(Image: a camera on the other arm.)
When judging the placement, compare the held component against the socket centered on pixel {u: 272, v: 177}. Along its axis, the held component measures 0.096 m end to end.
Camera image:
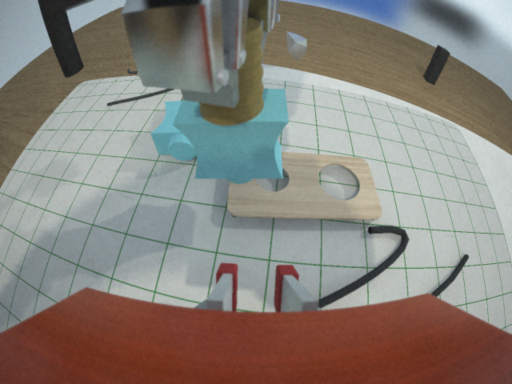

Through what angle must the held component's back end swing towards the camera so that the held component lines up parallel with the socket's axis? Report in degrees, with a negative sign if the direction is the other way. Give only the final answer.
-2

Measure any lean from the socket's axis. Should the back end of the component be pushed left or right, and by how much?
Right, 4°

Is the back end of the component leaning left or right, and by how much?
Left, 4°

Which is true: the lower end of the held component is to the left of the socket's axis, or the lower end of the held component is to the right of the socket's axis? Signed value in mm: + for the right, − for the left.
-23.7

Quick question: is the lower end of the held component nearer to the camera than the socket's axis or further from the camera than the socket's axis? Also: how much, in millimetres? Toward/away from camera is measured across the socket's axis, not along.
Nearer, 12.5 mm

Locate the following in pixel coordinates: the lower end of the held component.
(240, 169)

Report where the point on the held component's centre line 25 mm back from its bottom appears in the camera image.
(236, 144)

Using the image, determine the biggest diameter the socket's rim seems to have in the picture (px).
34 px

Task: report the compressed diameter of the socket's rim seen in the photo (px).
27 px

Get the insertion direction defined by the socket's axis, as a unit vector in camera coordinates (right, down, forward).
[-0.05, 0.56, 0.83]

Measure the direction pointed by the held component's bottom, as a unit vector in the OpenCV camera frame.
[0.02, 0.53, 0.85]

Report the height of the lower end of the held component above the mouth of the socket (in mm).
22.6 mm

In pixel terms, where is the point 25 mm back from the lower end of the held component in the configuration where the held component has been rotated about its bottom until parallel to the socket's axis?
(239, 143)

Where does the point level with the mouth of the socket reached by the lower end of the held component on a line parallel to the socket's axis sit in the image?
(240, 188)
